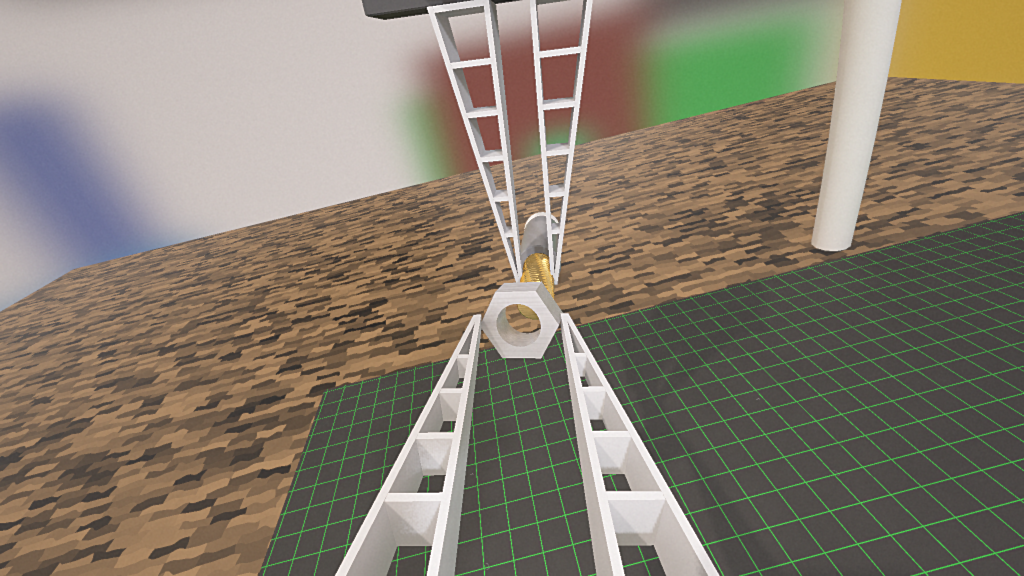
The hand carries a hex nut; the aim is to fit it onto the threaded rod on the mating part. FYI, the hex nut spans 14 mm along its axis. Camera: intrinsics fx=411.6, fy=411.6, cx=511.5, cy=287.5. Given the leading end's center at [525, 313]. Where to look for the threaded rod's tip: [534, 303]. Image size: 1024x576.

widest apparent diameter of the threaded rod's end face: 35 px
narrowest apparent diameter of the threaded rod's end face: 31 px
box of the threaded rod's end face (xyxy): [517, 287, 552, 319]
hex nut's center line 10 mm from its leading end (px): [520, 322]
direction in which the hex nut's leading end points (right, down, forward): [0.23, -0.26, 0.94]
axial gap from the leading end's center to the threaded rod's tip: 8.7 mm
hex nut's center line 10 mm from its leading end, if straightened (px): [524, 326]
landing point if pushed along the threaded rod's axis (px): [527, 303]
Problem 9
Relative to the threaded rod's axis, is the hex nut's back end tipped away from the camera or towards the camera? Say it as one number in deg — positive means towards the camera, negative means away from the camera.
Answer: 8
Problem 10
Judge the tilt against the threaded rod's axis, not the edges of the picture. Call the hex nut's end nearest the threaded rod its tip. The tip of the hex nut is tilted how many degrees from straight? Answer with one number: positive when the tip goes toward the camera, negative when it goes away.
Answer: -8°
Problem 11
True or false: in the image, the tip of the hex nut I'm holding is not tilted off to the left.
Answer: True
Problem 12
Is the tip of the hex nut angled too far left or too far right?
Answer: Too far right
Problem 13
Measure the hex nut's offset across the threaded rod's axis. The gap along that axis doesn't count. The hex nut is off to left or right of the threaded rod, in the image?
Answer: Left
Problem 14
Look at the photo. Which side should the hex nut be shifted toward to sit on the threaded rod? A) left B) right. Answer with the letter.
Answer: B
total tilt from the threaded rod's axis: 12°
